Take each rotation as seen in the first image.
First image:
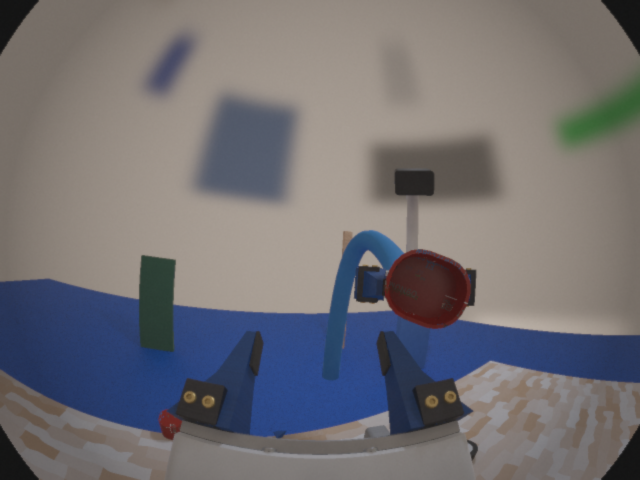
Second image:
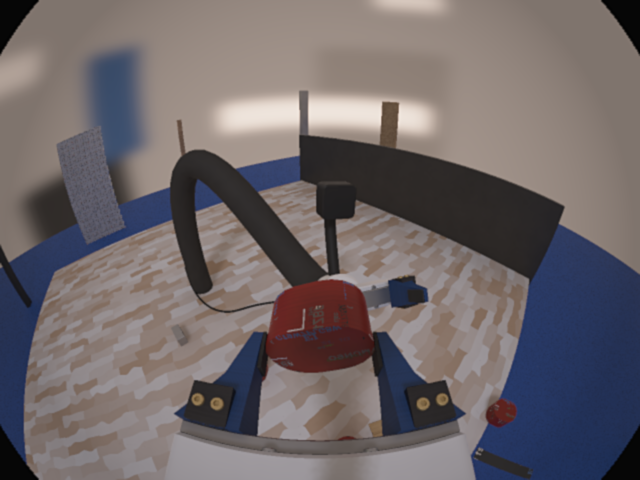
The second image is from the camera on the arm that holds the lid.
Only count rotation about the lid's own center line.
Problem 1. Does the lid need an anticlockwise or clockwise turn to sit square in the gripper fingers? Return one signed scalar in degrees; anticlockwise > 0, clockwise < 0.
18
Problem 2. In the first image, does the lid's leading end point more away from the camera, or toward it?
toward
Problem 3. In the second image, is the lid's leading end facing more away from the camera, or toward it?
away
